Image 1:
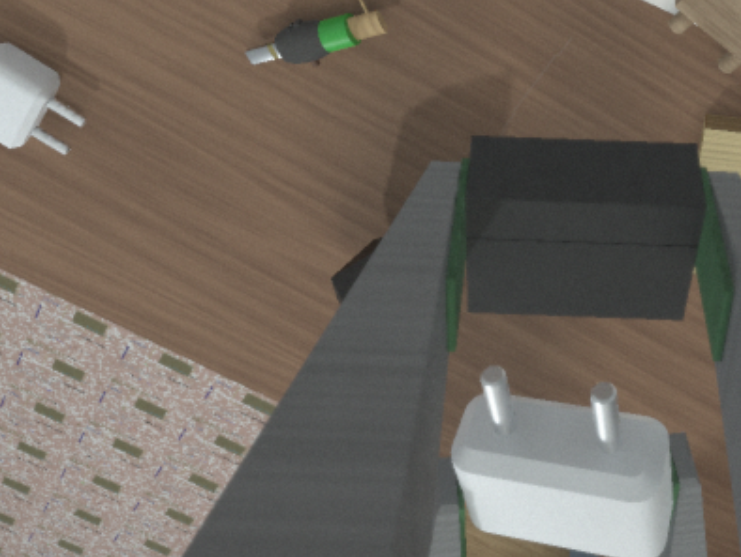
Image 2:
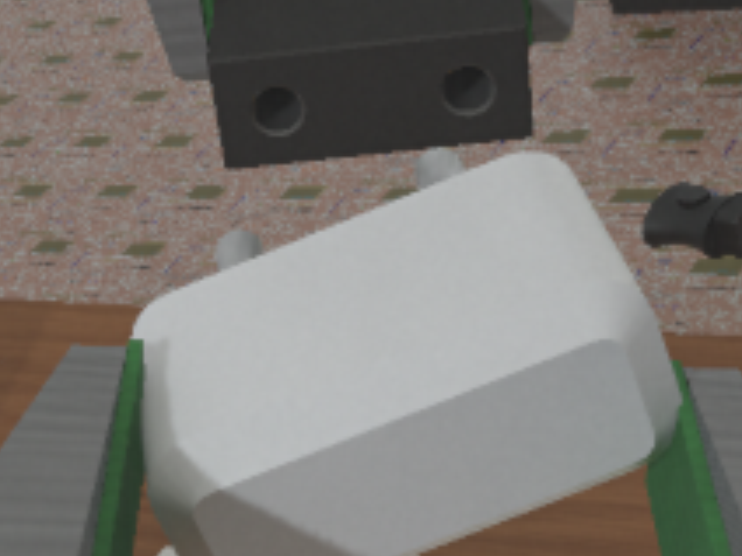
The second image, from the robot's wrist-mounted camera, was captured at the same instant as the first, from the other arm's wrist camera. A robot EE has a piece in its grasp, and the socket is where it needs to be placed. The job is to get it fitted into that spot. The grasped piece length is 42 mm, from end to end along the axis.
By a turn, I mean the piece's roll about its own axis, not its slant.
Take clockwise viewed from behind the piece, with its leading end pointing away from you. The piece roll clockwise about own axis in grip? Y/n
No
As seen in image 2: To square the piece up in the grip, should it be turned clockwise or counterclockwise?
Clockwise
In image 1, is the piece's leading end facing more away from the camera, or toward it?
Toward
